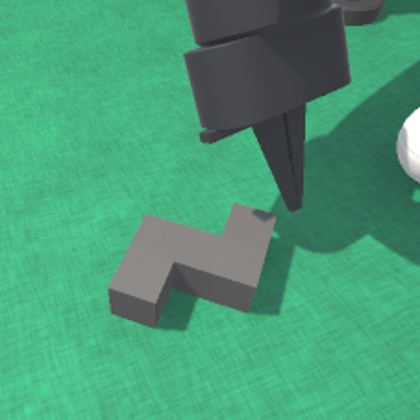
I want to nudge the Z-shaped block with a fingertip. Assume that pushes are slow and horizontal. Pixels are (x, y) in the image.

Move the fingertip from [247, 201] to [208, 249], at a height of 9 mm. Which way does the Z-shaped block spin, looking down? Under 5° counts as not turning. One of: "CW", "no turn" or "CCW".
no turn
